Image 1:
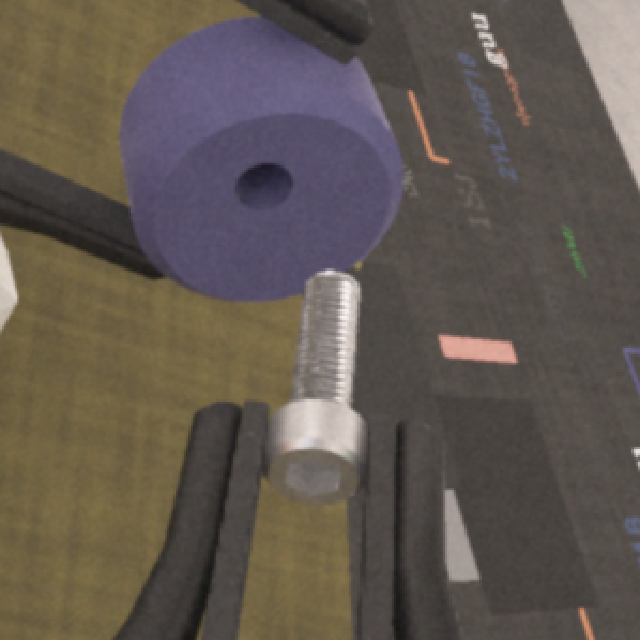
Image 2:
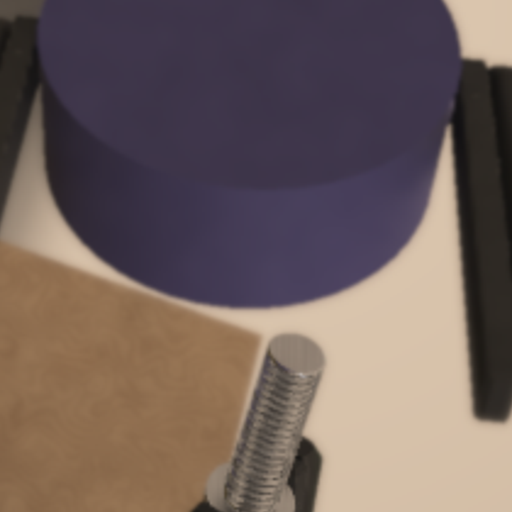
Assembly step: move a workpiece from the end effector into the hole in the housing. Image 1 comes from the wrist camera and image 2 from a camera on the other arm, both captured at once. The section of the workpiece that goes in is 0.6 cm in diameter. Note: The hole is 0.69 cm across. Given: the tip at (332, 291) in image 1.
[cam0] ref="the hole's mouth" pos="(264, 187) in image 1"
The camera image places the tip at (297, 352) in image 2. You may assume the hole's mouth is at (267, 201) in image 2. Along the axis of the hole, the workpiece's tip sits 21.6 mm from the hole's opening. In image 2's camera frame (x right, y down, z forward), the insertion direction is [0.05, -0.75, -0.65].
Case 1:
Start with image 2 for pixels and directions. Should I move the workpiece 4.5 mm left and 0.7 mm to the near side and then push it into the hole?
Not yet. Tilt the workpiece's rear end 7.5° right and 15.3° to the far side, pivoting on its tip. Then make that move, and push it straight in.

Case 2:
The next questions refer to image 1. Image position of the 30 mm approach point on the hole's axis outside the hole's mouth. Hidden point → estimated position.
(319, 377)

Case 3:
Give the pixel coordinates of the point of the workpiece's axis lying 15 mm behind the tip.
(321, 399)

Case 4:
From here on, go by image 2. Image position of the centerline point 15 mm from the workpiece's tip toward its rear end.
(260, 465)

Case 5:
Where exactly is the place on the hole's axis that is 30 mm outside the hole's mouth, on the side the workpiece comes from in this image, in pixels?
(243, 400)

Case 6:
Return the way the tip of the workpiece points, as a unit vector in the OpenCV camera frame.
[0.22, -0.87, -0.44]

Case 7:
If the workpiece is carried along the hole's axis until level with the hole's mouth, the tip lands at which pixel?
(321, 202)

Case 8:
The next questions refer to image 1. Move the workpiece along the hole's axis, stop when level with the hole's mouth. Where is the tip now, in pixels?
(290, 160)

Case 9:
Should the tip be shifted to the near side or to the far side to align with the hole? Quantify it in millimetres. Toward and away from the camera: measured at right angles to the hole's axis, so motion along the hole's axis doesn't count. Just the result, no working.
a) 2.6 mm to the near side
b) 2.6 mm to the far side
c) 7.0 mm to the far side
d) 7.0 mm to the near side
b

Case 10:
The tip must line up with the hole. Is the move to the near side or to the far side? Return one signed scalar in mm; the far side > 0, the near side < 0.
2.6
